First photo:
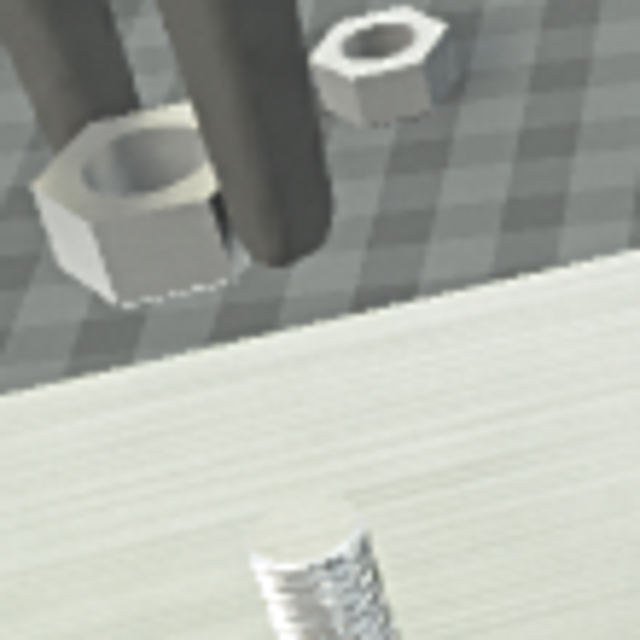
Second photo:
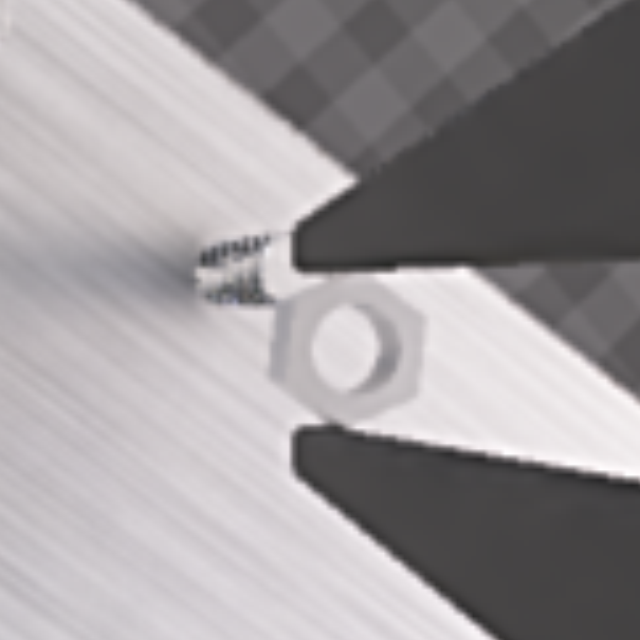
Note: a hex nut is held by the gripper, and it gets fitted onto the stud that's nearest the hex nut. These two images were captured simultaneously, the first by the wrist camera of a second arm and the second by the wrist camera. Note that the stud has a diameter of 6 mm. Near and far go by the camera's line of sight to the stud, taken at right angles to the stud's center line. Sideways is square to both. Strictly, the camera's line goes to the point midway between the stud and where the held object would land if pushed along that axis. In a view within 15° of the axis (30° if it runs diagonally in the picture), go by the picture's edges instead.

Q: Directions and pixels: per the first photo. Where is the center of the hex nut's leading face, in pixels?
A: (176, 245)
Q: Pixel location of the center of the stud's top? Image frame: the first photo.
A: (304, 529)
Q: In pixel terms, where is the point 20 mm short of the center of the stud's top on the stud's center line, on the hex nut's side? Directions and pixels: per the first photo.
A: (198, 204)
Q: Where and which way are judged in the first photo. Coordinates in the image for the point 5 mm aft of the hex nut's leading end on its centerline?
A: (148, 161)
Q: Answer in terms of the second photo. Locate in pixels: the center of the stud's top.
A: (297, 268)
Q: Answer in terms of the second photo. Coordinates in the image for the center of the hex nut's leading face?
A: (335, 348)
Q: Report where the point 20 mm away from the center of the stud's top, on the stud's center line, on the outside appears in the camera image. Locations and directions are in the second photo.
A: (378, 264)
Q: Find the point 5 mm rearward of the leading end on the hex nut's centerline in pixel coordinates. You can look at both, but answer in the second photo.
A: (356, 349)
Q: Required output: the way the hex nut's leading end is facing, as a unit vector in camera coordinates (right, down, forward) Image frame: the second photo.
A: [-0.23, 0.00, 0.97]
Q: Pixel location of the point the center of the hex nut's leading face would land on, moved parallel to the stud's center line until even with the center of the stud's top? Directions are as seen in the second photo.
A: (279, 344)
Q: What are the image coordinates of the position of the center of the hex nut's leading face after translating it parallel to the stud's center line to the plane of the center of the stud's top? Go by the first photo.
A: (253, 476)
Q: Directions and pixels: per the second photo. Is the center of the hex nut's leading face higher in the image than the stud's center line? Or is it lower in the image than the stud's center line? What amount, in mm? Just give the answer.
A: lower, 5.9 mm
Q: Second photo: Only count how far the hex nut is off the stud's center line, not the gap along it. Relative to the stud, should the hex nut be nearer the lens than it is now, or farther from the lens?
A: Farther
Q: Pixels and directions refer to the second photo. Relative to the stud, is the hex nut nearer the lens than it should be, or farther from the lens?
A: Nearer
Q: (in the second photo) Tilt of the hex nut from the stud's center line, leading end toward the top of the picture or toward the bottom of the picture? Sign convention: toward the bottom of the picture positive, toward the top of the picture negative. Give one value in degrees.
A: +0.1
